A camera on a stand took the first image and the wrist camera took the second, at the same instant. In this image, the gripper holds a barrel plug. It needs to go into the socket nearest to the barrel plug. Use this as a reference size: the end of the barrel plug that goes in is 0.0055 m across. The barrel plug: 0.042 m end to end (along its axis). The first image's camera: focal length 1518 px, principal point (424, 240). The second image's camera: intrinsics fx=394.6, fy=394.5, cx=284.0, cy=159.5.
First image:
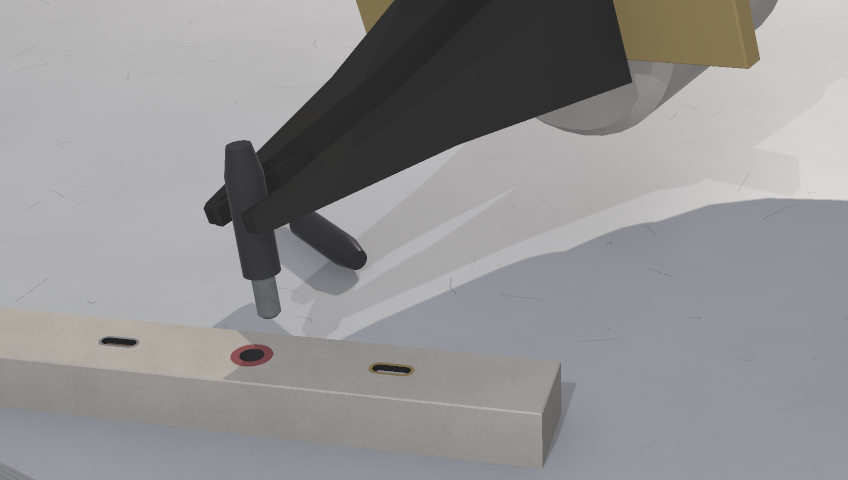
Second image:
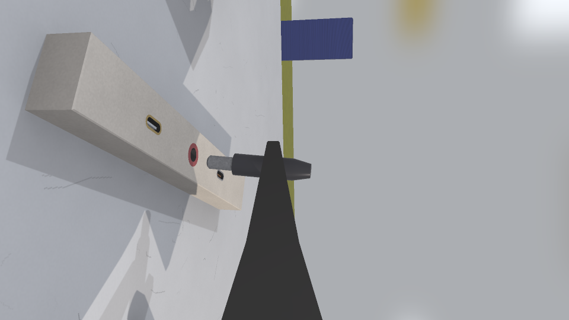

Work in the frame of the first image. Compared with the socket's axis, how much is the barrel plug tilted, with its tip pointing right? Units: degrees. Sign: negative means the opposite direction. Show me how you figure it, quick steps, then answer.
Tip at (270, 315)
30 mm back along its center line: (247, 194)
If it were straight, that would be at (257, 197)
The difference has a component of 9.6 px left
At about 4.54 px/mm, that's 9.6 / 4.54 = 2.1 mm
Its rear end leans asin(2.1 / 30) = 4° that way, so its tip points right
=> 4
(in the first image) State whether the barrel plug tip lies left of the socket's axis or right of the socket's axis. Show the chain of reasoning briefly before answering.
Tip at (270, 315), socket at (251, 355)
Gap along the axis ≈ 8.7 mm
Pushed straight in, it lands at (273, 348)
Its miss has a component of 22.2 px right
Scale that way ≈ 4.34 px/mm
Offset = 22.2 / 4.34 = 5.1 mm
=> Right
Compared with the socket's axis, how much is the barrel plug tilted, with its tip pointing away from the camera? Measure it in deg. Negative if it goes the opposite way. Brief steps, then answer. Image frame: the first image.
If it were straight, the barrel plug would be seen about 61° from end-on
It's seen about 65° from end-on
Its rear end leans 65 - 61 = 4° away from the camera, so its tip points towards the camera
=> -4
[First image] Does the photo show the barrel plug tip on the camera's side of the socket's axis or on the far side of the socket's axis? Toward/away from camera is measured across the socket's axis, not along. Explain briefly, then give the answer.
The first image: tip at (270, 315), socket at (251, 355)
The second image: tip at (208, 161), socket at (193, 154)
Let g be the gap along the axis, d the offset away from the first image's camera, and s the offset to the right in the first image
s ≈ 5.1 mm
In the first image it looks 8.6 mm out along the axis: 0.86 g + 0.5 d = 8.6
In the second image it looks 2.7 mm across the axis (down is positive): 0.99 d + 0.11 s = 2.7
Solving: g = 8.7 mm, d = 2.2 mm
=> Far side
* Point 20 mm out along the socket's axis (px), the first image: (243, 278)
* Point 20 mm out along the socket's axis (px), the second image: (238, 155)
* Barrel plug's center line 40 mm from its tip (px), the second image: (306, 170)
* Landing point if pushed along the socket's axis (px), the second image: (188, 161)
